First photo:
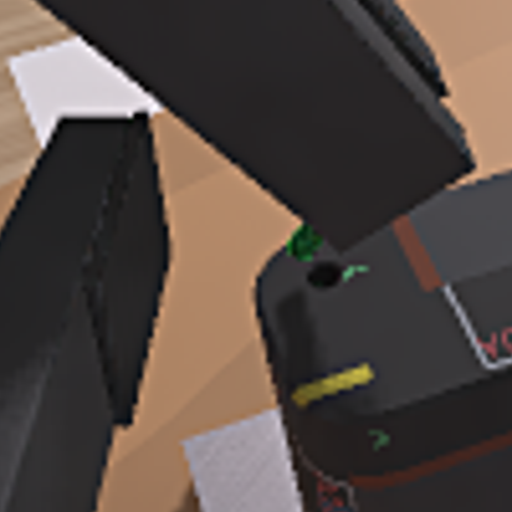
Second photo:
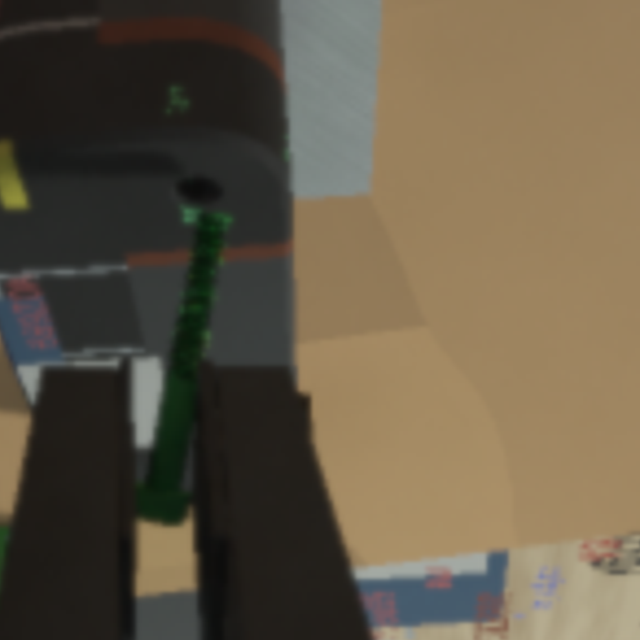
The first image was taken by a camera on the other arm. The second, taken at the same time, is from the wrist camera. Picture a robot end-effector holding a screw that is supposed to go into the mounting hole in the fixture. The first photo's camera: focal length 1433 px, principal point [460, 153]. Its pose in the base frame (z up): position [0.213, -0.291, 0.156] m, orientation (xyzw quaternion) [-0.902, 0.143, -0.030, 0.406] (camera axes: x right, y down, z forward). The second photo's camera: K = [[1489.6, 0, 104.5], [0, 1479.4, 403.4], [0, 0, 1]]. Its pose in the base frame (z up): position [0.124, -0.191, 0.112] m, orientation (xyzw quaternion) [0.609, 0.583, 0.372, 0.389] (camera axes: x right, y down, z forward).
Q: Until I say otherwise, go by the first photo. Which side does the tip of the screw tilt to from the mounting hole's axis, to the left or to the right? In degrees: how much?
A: Unclear from this view: somewhere between 36.0° left and 5.0° left. A closer look or another angle would help.
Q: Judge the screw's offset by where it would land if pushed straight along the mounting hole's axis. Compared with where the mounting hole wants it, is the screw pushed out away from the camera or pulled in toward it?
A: Pushed out
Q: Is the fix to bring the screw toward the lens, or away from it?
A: Toward the lens, 1.0 mm.
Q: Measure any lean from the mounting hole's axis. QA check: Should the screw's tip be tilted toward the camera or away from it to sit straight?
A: The tip should be tilted 10.7° toward the camera.
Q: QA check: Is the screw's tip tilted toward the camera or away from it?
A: The tip is tilted 10.7° away from the camera.
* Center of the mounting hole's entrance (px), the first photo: [323, 274]
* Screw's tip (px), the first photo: [299, 250]
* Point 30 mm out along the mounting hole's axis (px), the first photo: [281, 44]
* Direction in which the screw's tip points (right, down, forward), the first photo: [-0.50, 0.62, 0.61]
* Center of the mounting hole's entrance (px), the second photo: [196, 191]
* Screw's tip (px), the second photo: [213, 213]
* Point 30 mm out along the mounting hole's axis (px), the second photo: [208, 558]
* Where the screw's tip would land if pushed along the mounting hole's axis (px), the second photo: [211, 177]
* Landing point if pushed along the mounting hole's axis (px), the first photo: [303, 271]
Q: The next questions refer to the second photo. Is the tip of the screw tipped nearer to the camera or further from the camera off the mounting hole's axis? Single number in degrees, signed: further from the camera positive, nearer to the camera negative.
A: -31.5
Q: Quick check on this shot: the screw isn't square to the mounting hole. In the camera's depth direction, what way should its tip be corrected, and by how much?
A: Away from the camera, 31.5°
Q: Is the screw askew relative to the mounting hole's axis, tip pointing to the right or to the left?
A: Right
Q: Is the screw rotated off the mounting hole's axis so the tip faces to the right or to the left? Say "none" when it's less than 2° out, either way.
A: Right
